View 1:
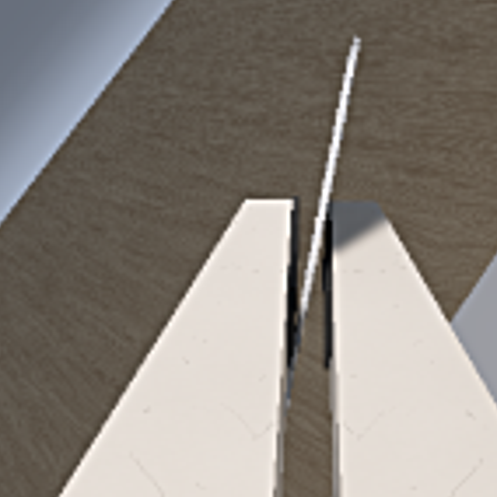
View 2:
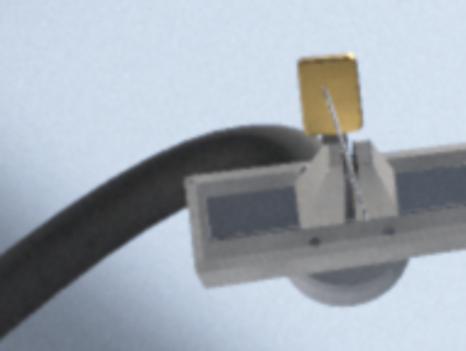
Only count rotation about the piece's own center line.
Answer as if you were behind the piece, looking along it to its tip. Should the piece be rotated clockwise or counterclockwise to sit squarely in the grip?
Counterclockwise
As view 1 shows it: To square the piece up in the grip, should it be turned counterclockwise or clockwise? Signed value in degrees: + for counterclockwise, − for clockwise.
+10
